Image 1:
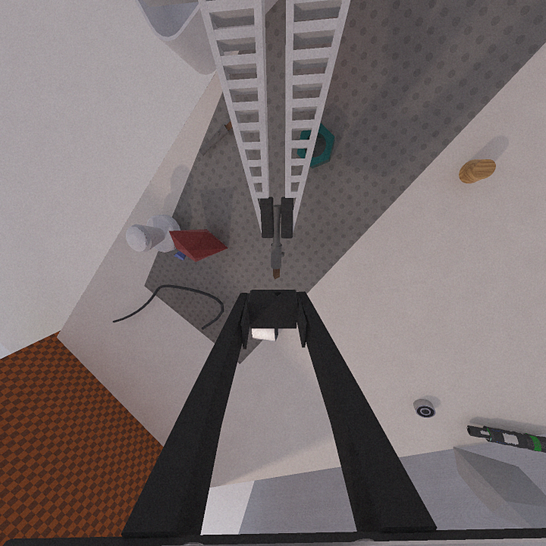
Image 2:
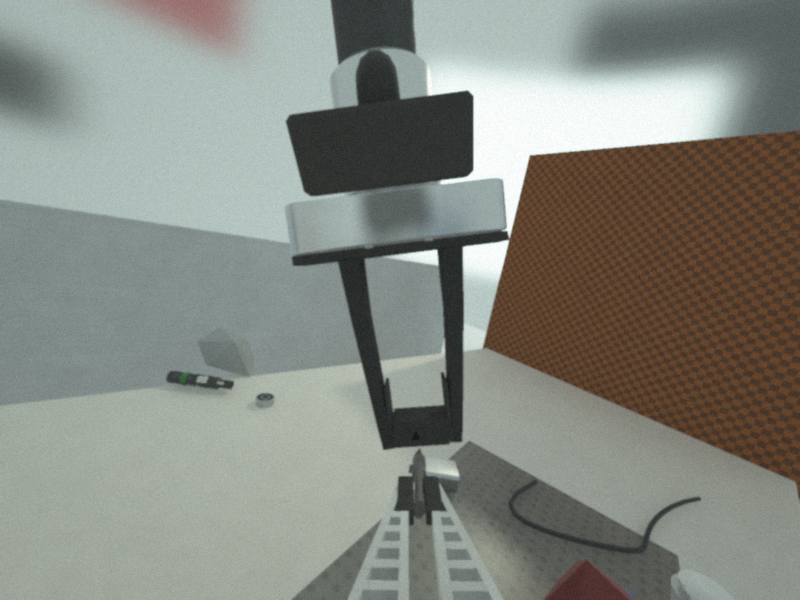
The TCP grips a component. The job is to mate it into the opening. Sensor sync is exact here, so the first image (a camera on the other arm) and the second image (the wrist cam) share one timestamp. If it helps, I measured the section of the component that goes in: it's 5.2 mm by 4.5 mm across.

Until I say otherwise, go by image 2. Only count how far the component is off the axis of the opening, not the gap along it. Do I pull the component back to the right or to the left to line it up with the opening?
left
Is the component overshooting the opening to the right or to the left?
right
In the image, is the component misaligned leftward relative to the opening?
No
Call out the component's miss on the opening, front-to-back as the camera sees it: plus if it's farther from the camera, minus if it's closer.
+4.2 mm
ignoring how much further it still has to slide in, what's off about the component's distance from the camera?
it's too far
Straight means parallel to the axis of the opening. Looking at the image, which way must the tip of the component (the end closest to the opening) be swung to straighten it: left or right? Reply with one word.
left
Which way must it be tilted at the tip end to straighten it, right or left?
left
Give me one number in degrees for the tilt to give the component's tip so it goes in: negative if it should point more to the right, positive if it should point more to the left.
+2°
